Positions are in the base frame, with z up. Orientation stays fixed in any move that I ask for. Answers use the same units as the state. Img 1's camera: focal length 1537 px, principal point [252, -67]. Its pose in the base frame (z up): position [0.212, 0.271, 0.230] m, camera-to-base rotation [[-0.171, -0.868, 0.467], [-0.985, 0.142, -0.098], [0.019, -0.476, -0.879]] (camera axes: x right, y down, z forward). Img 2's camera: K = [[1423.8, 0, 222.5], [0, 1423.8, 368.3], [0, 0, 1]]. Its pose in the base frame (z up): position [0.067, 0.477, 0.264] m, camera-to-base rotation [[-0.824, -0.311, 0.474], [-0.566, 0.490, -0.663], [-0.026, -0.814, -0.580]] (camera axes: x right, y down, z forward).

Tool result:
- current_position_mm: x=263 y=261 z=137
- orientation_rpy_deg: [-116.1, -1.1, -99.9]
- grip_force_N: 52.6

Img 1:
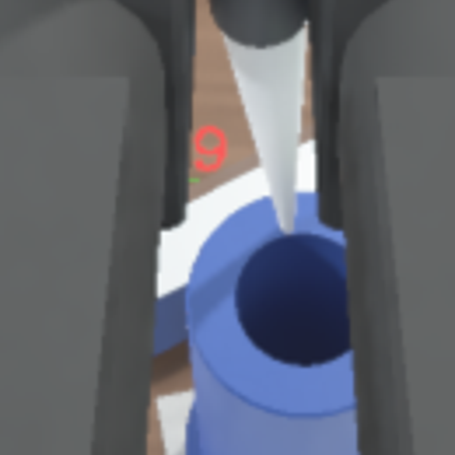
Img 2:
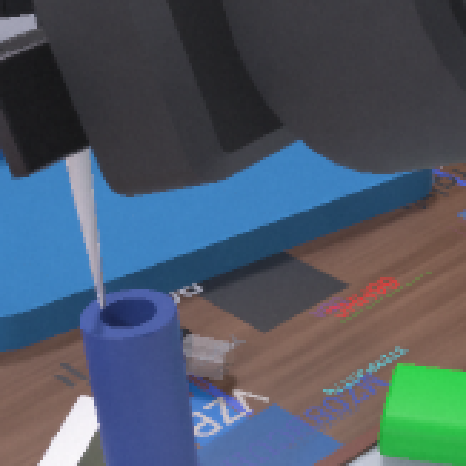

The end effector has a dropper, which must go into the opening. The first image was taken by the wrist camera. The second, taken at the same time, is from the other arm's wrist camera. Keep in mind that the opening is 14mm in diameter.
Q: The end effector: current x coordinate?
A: 263
